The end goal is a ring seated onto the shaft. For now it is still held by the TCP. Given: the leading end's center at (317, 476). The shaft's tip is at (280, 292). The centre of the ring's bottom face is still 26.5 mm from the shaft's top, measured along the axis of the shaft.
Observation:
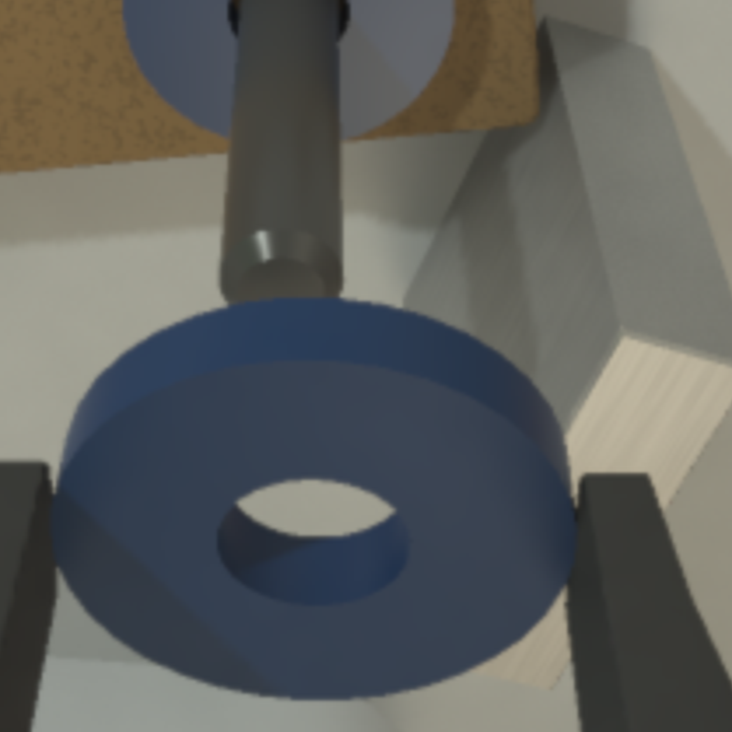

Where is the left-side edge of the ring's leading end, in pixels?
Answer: (65, 468)
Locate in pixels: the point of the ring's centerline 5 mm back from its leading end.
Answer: (314, 525)
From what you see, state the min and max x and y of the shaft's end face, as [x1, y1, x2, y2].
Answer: [237, 257, 324, 326]
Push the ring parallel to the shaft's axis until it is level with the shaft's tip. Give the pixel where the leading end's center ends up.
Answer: (317, 275)
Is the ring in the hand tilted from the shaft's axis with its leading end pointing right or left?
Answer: Right
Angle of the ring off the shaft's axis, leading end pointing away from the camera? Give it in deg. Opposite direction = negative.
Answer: -4.7
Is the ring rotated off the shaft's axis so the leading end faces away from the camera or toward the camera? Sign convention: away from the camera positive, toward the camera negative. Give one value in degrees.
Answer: -4.7
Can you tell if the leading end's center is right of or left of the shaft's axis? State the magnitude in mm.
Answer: Right, 3.6 mm
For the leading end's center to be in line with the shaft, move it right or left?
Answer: Left
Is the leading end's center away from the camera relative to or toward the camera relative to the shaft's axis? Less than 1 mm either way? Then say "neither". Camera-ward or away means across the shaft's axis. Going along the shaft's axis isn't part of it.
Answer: Toward
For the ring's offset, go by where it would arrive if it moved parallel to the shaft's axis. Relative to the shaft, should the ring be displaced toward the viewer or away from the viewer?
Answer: Away from the viewer
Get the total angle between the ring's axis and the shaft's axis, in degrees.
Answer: 5.3 degrees
